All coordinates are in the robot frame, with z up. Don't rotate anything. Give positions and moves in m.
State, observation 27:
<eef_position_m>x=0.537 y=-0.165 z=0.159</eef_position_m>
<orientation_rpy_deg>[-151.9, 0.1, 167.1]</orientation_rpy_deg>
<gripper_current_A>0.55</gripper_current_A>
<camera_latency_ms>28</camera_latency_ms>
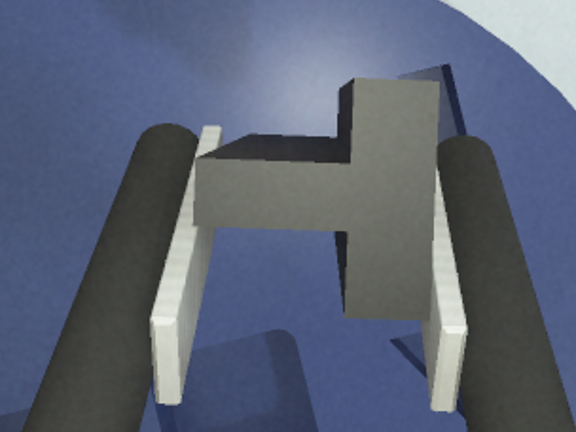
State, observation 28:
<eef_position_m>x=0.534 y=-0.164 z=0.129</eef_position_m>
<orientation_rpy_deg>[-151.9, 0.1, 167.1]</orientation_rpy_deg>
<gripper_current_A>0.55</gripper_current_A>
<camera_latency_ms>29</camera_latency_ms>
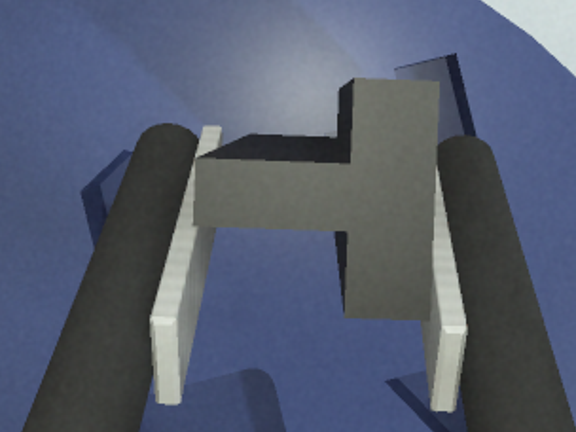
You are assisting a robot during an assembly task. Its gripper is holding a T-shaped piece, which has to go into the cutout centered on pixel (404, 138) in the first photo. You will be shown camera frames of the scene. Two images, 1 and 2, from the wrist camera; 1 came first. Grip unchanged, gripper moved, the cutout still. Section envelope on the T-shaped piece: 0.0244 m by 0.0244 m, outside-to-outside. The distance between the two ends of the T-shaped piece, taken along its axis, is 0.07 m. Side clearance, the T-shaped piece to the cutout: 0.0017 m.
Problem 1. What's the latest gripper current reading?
0.55 A
